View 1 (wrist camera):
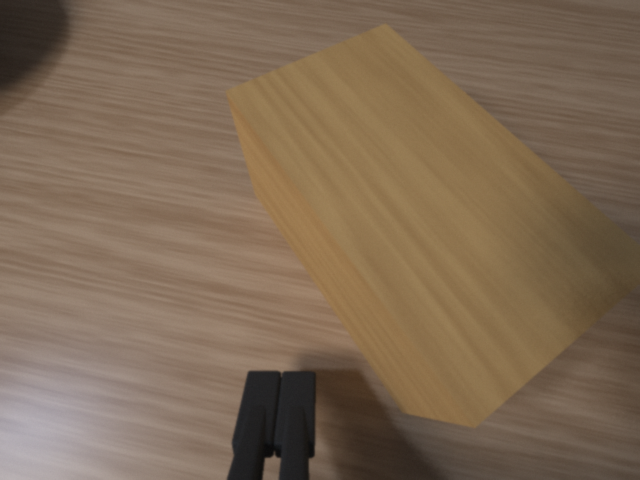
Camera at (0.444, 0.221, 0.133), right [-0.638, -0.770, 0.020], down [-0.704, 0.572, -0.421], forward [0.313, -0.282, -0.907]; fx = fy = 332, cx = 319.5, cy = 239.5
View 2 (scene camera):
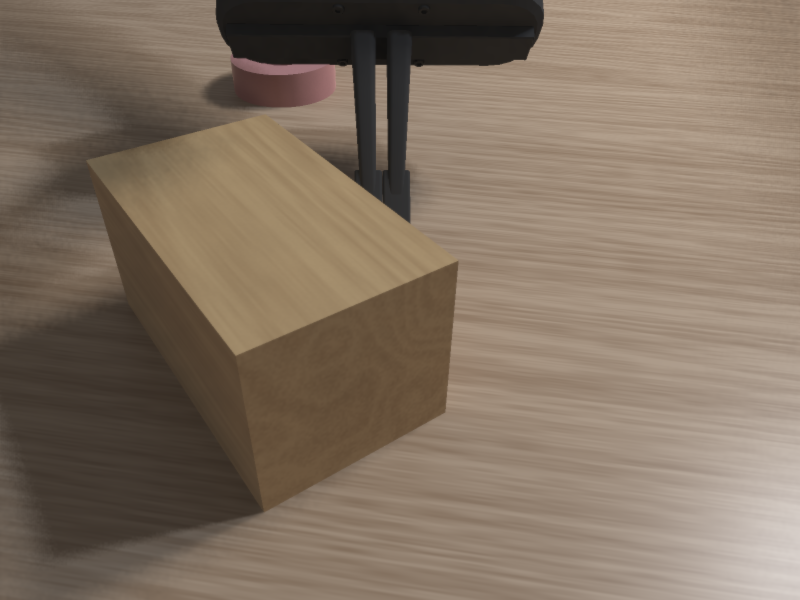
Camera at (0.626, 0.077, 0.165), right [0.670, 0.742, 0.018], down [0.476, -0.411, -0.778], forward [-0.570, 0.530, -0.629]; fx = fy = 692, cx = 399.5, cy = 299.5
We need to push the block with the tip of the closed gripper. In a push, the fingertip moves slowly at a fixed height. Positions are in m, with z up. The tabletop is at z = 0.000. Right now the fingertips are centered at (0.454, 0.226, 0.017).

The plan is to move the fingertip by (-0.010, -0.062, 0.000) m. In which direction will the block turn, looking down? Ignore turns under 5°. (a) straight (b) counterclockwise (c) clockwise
b

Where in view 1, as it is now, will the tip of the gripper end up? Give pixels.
(433, 283)

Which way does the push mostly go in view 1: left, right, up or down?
right
